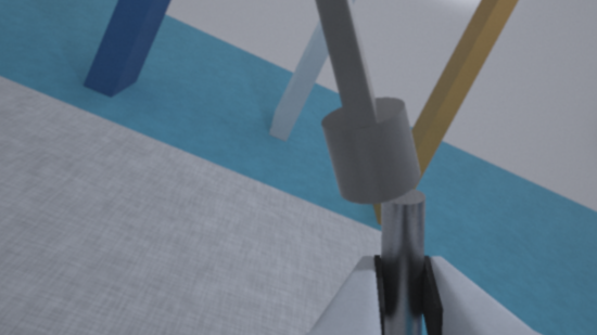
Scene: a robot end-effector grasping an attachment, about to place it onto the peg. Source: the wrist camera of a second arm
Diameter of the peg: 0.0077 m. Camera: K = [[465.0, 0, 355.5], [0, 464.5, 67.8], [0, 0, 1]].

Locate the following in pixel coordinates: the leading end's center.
[380, 182]

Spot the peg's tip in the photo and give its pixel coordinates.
[403, 195]

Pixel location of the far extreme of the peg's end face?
[403, 187]

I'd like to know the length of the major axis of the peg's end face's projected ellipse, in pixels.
44 px

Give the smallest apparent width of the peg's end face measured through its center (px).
17 px

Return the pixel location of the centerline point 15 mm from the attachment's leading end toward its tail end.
[355, 84]

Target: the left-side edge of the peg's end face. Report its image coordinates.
[381, 194]

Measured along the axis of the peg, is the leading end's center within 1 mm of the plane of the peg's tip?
No

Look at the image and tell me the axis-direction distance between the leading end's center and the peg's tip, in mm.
7.8 mm

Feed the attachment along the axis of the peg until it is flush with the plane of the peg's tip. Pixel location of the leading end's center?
[379, 234]

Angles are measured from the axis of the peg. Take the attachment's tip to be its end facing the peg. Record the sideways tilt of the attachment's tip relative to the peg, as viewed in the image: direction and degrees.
Right, 13°

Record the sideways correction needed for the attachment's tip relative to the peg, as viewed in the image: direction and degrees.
Left, 13°

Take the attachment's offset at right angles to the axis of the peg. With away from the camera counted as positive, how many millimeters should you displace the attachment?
15.0 mm

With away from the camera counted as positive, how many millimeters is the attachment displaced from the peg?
-15.0 mm

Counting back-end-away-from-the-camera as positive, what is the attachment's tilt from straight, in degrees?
-7 degrees

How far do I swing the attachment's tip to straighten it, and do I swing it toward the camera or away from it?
7°, toward the camera

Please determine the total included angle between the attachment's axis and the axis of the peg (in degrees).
15 degrees
